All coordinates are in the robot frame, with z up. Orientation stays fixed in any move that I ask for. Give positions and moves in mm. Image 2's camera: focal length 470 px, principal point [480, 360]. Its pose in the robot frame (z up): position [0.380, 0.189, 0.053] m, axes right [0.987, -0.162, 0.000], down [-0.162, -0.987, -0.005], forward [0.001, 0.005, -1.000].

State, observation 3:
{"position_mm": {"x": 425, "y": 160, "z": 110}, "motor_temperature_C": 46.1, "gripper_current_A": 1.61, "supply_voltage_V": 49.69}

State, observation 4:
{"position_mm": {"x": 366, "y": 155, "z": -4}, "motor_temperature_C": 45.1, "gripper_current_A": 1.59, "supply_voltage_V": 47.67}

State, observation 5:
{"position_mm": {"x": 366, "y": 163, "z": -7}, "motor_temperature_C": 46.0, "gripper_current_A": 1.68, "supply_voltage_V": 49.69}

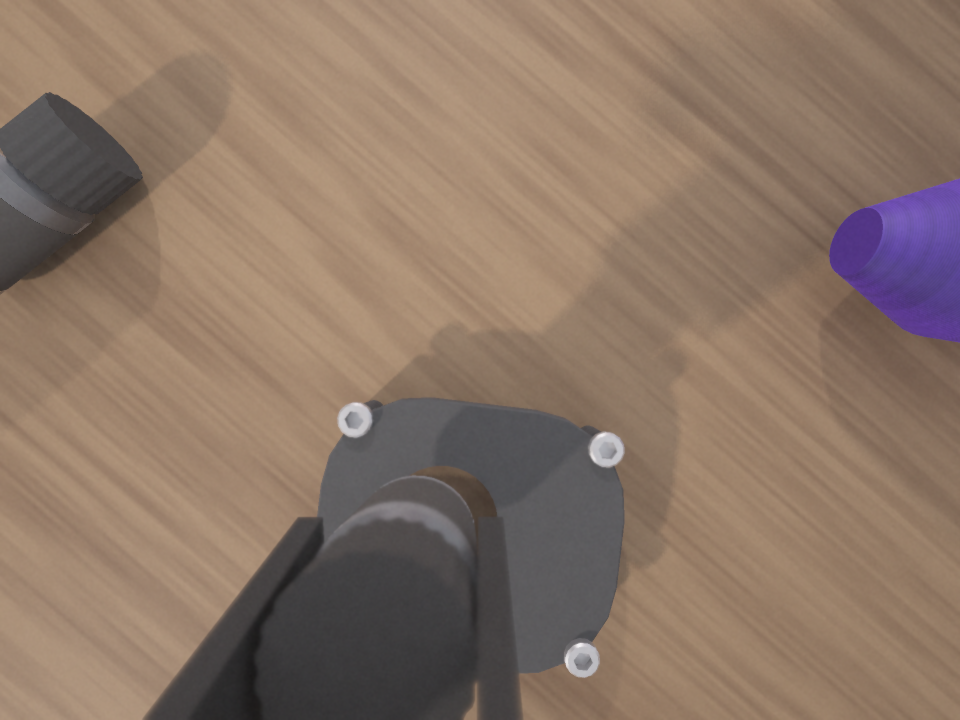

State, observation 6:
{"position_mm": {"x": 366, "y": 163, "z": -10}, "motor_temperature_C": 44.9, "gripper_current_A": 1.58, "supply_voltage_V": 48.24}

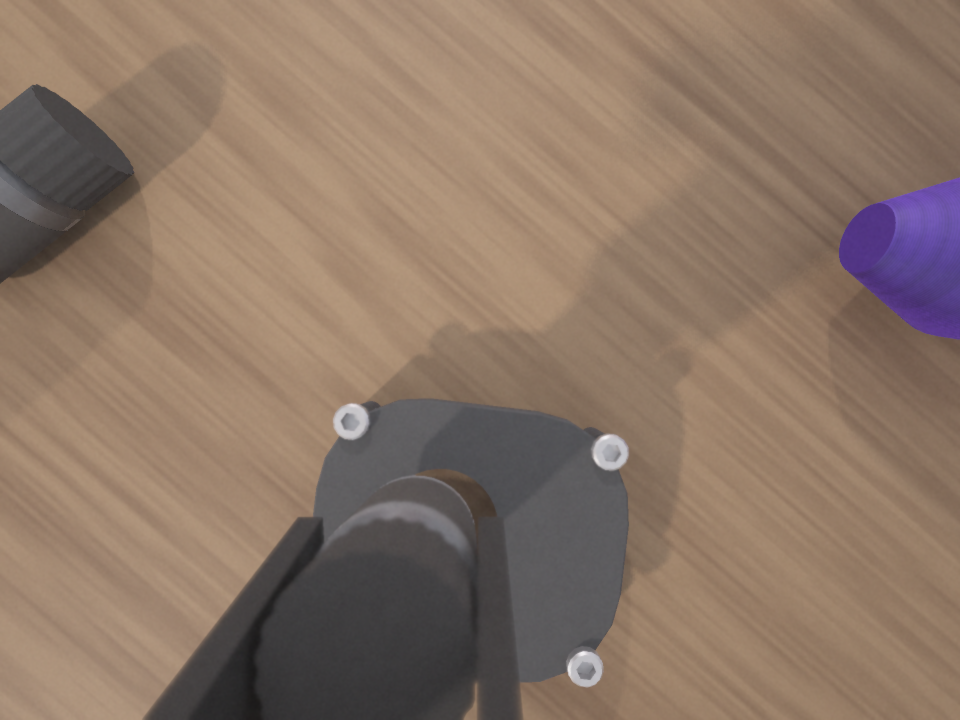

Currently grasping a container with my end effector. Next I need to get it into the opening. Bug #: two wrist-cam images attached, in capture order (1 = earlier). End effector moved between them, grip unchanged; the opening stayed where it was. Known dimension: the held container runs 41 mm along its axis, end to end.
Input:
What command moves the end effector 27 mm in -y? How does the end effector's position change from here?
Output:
{"x": 0, "y": -27, "z": 0}

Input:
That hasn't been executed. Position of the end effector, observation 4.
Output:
{"x": 366, "y": 155, "z": -4}

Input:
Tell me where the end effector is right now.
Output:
{"x": 366, "y": 163, "z": -10}

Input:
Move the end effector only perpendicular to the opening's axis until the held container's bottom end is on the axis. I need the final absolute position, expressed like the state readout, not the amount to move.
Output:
{"x": 369, "y": 161, "z": -10}
